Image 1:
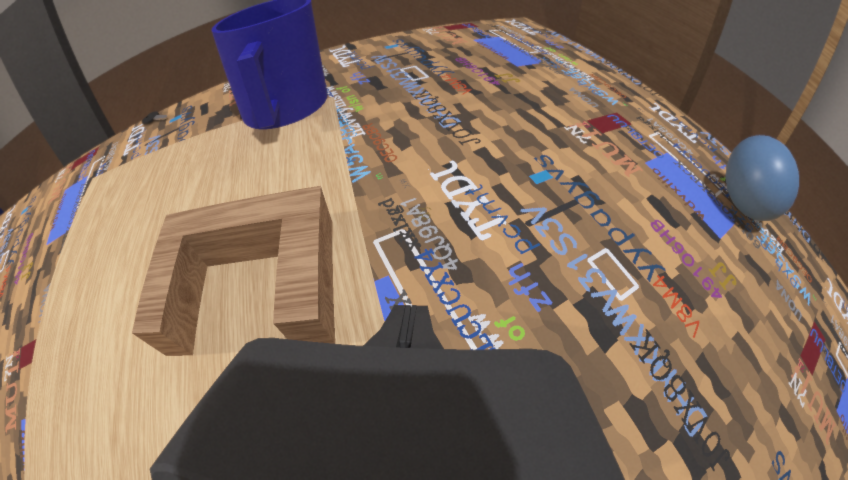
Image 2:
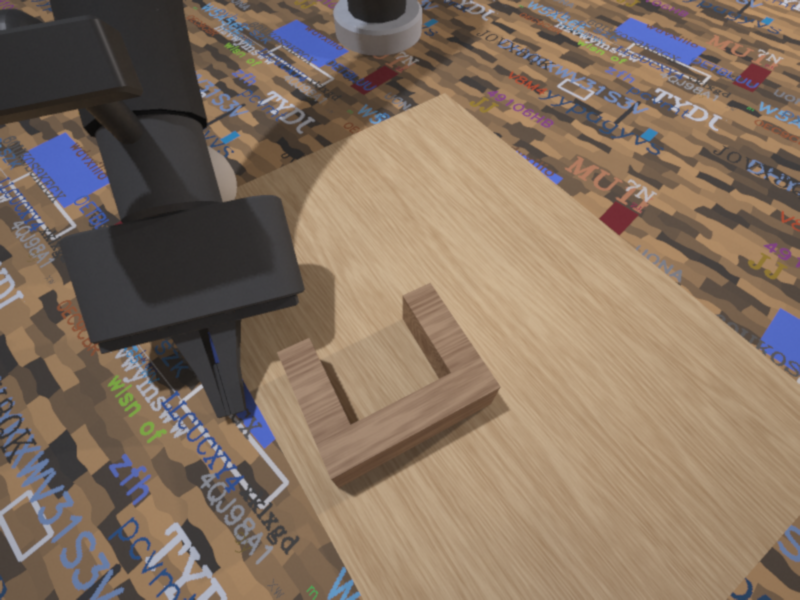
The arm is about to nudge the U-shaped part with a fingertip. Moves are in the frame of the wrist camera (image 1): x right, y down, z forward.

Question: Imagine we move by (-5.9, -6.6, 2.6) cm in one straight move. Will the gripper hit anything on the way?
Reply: Yes
